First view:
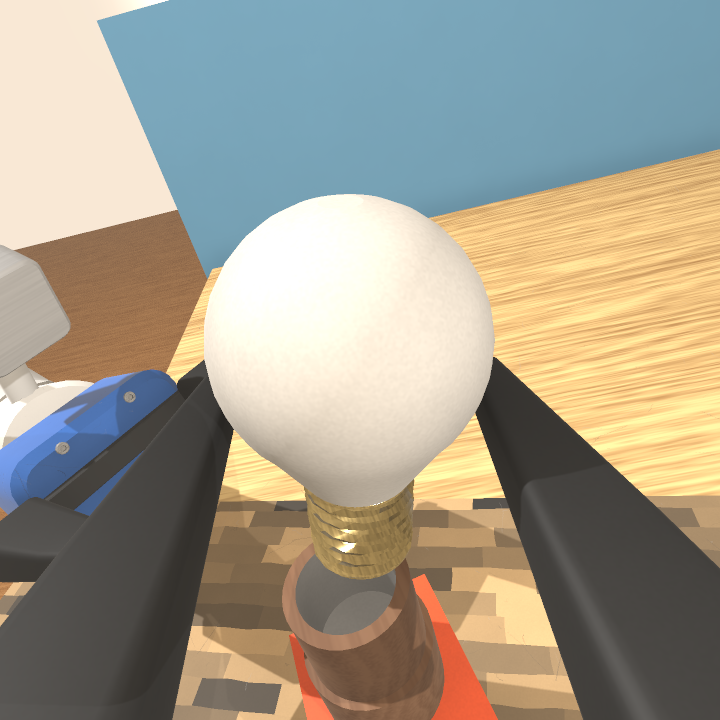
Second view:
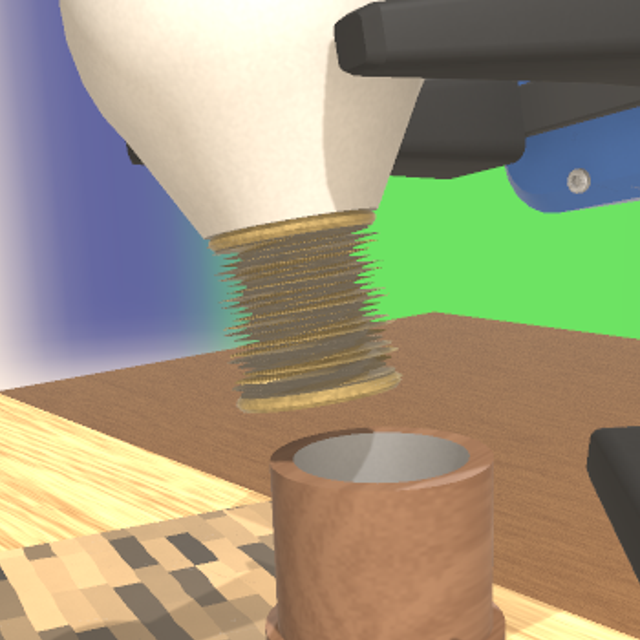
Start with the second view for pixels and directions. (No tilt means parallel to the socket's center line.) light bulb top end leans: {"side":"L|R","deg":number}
{"side":"L","deg":7.4}
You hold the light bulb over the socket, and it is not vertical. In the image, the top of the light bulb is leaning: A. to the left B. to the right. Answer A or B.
A
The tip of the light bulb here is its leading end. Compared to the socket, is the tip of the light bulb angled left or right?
Right.
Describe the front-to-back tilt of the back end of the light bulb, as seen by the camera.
Leaning away from the camera
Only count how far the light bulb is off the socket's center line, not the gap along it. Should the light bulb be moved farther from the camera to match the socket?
No
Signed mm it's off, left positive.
9 mm
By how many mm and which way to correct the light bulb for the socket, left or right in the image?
9 mm right
